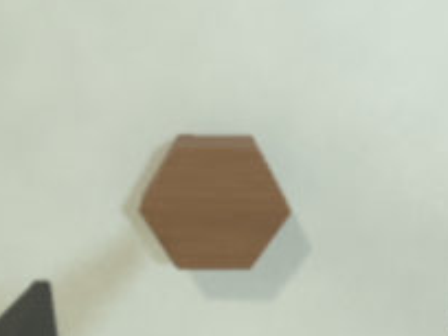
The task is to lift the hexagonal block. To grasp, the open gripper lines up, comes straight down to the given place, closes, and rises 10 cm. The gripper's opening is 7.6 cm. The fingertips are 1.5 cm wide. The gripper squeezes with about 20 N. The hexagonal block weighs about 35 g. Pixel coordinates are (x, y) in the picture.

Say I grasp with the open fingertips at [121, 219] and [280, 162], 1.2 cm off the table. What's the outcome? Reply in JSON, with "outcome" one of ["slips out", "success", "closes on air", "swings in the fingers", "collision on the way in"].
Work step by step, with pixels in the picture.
Way in: clear.
The fingers overlap it by 0.8 cm from their tips.
Width at the pads: 6.0 cm
Once gripped, the pads press on it about 5° from head-on.
Weight: about 35 g
Center of mass: [214, 202], 0.8 cm horizontally from the middle of where it's gripped
The pads can hold that.
Answer: {"outcome": "success"}
